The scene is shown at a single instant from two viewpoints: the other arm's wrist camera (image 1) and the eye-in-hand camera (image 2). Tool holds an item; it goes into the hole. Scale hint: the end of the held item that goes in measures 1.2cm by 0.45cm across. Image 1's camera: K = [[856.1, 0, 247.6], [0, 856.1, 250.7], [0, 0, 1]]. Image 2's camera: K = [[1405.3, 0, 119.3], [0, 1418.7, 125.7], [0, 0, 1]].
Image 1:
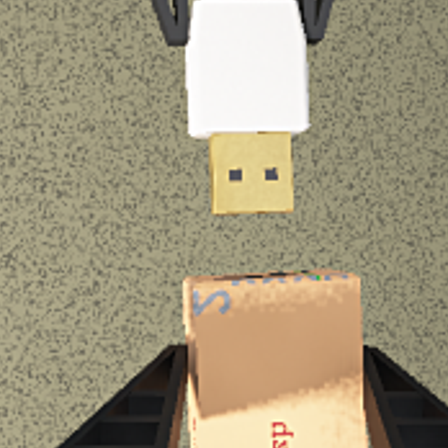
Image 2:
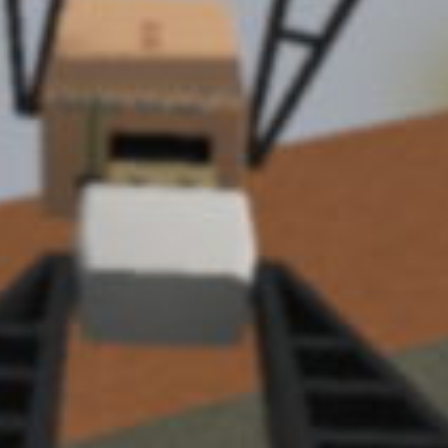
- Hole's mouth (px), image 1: (255, 276)
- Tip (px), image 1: (252, 213)
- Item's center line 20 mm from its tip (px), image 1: (246, 79)
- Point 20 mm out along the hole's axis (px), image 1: (249, 143)
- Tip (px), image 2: (160, 182)
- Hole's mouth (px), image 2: (160, 152)
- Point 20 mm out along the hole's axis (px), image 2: (161, 219)
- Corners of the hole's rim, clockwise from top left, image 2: (108, 130), (213, 134), (211, 173), (107, 169)
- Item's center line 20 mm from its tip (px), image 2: (162, 258)
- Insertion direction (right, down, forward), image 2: [0.02, -0.33, 0.94]
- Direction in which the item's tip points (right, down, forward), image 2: [0.02, -0.33, 0.94]
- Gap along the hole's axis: 9 mm
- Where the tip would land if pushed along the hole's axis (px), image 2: (160, 152)
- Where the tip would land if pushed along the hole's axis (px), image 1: (255, 276)
